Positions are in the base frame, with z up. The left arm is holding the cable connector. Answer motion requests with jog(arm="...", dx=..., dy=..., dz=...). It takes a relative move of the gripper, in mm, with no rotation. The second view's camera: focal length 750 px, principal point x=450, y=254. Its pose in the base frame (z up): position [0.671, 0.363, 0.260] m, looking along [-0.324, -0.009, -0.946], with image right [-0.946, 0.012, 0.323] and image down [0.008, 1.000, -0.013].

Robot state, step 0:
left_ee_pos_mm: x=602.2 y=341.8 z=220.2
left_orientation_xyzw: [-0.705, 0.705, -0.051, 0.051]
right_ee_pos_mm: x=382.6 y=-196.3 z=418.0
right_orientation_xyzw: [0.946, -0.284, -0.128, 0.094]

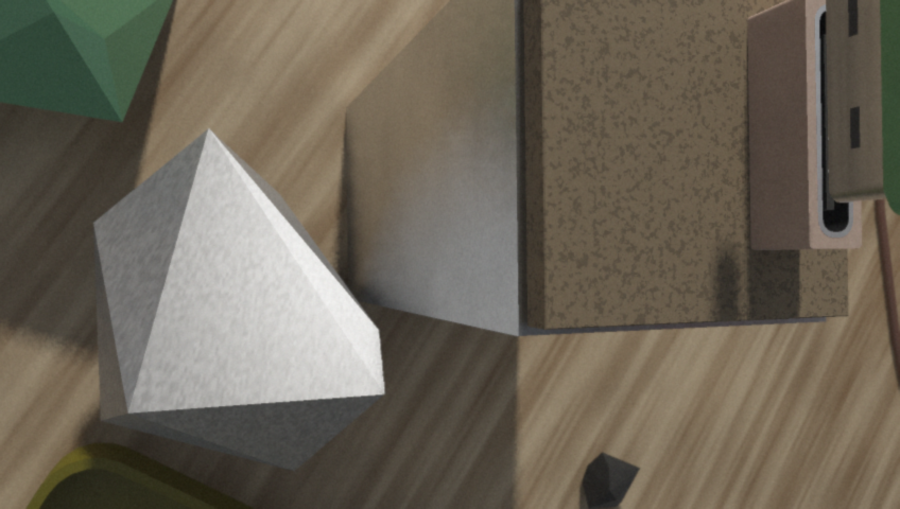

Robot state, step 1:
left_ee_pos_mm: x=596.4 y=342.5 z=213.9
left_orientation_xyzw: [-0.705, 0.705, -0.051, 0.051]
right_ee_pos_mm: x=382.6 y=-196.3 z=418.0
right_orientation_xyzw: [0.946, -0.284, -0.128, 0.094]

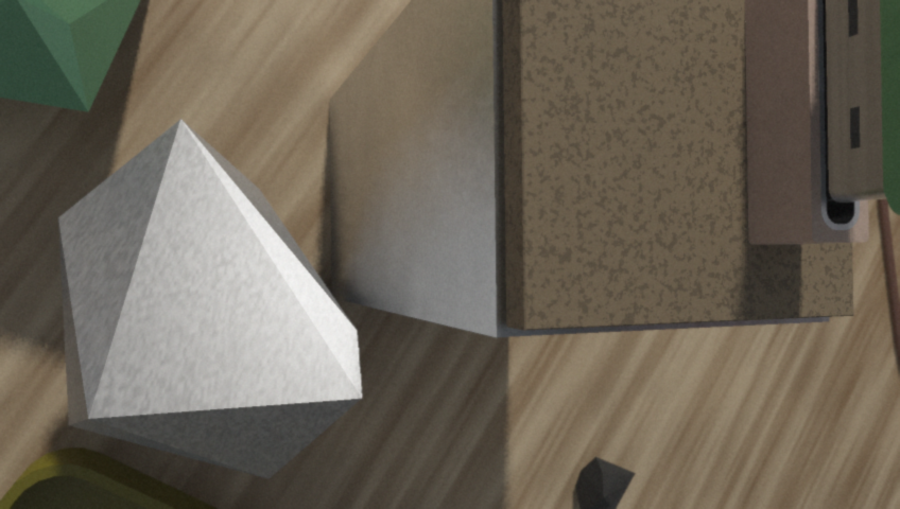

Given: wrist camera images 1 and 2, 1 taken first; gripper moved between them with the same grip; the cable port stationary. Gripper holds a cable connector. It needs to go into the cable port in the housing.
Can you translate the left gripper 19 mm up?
jog(arm="left", dx=0.0, dy=0.0, dz=19.0)
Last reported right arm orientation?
[0.946, -0.284, -0.128, 0.094]
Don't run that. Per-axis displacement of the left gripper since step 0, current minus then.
x=-5.8 y=0.7 z=-6.3
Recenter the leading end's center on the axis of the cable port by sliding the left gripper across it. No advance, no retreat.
jog(arm="left", dx=-1.0, dy=2.4, dz=0.0)
